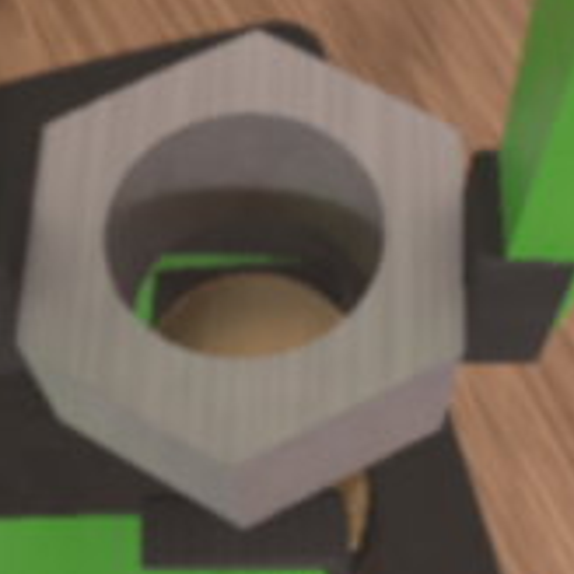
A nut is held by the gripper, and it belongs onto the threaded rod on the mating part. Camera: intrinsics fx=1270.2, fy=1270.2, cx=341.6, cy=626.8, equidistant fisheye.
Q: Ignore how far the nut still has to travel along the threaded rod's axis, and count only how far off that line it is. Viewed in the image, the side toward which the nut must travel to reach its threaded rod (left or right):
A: Left

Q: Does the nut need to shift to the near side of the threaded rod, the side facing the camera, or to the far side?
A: near

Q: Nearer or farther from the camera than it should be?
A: farther

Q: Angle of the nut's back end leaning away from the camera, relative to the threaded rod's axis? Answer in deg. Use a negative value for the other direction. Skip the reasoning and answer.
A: -2

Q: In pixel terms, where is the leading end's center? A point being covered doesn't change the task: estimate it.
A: [254, 321]

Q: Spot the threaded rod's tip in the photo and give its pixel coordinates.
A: [249, 369]

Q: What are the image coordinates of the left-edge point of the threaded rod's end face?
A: [147, 392]

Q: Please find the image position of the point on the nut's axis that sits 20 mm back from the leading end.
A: [244, 231]

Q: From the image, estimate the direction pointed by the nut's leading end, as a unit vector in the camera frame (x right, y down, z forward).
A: [-0.02, 0.17, 0.98]

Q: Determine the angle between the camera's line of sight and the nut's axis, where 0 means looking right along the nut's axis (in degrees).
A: 24 degrees

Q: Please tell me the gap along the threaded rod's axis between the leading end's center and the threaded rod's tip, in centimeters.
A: 0.29 cm

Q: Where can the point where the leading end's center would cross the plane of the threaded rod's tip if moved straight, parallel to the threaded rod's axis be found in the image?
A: [256, 333]
